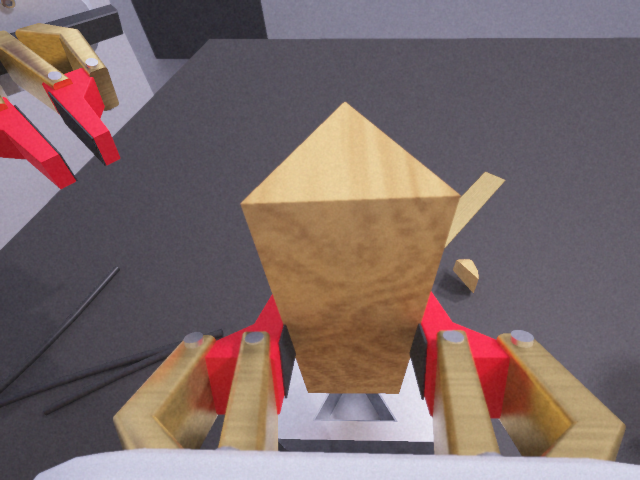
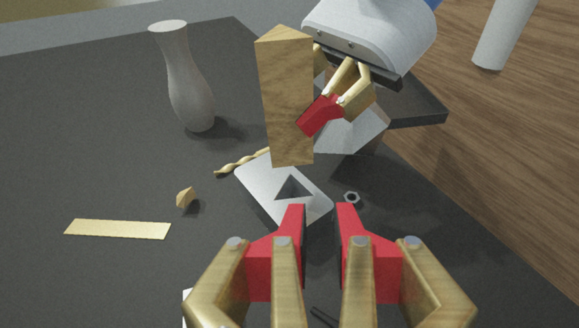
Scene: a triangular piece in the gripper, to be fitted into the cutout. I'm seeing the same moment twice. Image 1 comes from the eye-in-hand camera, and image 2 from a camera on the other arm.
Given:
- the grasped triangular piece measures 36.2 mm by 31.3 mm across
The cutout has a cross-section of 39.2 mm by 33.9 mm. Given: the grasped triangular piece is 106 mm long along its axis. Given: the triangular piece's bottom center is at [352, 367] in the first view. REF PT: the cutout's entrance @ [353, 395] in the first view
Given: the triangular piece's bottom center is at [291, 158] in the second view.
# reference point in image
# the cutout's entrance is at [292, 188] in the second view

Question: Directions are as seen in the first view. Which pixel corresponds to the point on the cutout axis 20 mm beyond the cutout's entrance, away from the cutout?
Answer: [353, 382]
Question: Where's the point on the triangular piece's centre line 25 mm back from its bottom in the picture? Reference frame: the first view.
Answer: [351, 342]
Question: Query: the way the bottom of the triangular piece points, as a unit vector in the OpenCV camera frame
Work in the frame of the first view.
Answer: [0.08, 0.64, 0.77]
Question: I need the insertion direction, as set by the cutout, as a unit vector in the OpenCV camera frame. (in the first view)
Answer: [0.09, 0.64, 0.77]
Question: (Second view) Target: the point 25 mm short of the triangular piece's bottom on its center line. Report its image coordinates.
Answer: [289, 136]
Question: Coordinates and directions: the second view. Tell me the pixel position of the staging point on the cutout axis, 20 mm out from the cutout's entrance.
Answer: [292, 175]
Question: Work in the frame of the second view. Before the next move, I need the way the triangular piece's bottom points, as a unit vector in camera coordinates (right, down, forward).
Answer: [0.04, 0.72, 0.69]
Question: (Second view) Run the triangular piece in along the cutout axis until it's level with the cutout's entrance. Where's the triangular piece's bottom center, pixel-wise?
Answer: [293, 188]
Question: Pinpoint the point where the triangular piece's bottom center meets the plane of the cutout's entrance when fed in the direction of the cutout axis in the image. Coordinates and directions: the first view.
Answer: [353, 396]
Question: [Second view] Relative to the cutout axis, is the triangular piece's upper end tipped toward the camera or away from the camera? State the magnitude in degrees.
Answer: away, 0.1 degrees
